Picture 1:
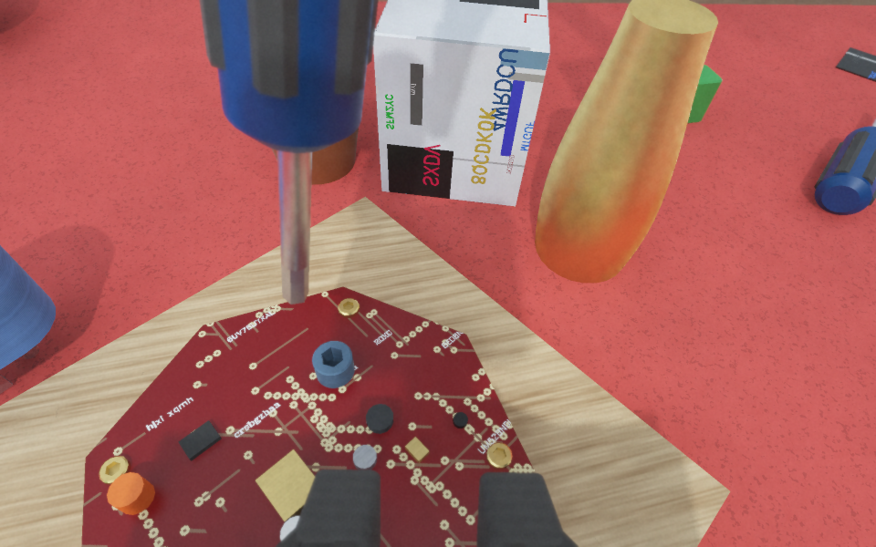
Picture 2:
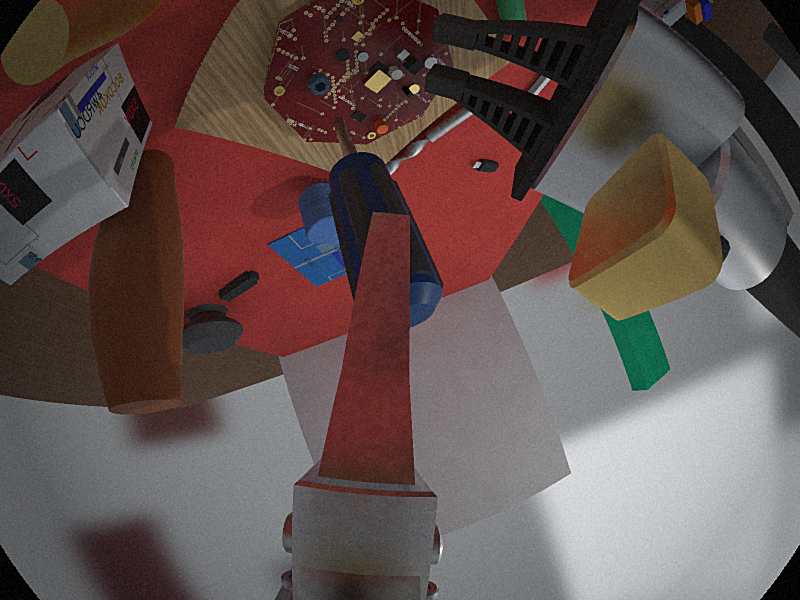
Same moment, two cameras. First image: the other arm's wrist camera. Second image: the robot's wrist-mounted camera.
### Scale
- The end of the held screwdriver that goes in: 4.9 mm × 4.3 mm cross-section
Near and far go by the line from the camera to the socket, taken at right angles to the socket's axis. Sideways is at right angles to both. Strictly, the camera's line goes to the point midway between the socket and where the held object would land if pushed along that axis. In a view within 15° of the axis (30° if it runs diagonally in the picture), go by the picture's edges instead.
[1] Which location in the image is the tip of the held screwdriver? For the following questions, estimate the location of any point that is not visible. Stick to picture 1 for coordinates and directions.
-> x=295, y=295
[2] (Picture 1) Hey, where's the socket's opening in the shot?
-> x=332, y=357
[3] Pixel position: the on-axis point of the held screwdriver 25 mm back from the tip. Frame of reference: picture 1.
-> x=295, y=196
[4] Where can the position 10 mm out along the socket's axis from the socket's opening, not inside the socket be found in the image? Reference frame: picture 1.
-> x=326, y=334
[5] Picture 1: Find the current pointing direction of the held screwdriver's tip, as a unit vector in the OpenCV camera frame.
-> [-0.20, 0.67, 0.71]
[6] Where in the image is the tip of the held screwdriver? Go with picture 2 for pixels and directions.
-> x=338, y=121
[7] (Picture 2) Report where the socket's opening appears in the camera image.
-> x=320, y=86
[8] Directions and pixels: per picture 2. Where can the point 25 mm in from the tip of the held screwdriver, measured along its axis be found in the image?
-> x=349, y=151
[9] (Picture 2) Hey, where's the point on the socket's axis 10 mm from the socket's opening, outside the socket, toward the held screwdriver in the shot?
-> x=324, y=96
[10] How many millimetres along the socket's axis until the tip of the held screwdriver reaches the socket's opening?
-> 27.2 mm
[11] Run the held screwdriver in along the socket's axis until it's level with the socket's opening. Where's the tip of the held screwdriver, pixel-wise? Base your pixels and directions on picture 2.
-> x=325, y=92
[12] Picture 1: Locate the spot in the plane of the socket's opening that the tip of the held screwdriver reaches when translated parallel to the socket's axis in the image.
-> x=316, y=364
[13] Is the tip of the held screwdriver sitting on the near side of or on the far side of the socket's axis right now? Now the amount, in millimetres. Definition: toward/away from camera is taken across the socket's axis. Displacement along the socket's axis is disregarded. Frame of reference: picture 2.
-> 3.8 mm to the far side
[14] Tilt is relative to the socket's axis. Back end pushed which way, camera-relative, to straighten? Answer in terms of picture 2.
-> Away from the camera.
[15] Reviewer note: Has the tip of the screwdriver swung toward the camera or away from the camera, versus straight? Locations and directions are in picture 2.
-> The tip has swung 9.7° away from the camera.
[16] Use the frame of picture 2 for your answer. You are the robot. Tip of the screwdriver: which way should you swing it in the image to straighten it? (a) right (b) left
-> b
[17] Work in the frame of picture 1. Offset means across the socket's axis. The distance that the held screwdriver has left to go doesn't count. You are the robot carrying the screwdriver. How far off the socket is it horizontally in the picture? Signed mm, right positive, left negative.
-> -4.0 mm
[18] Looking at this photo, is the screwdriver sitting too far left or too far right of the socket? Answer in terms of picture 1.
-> It's sitting too far left.
